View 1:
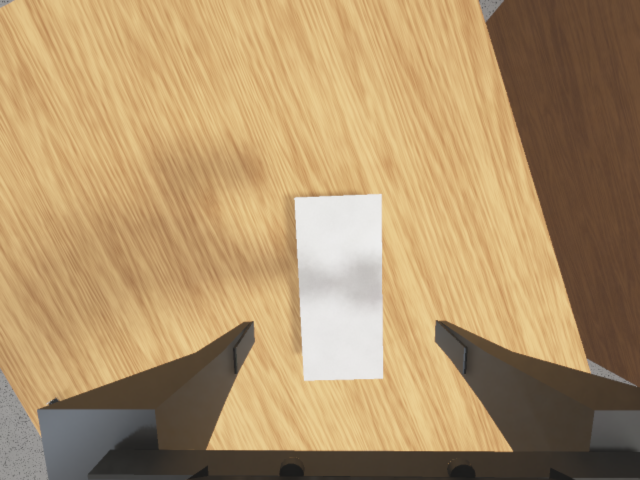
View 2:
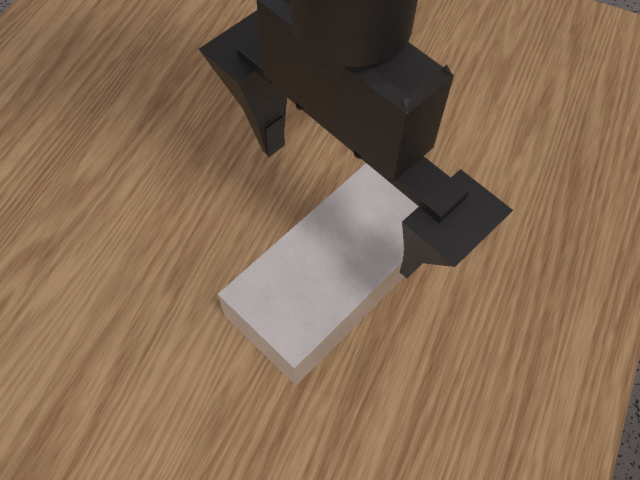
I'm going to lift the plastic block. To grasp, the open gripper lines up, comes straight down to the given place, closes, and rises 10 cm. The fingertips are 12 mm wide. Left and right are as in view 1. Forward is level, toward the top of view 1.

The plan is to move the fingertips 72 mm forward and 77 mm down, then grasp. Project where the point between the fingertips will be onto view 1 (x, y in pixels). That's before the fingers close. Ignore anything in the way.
(337, 200)

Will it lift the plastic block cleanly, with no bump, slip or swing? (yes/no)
yes
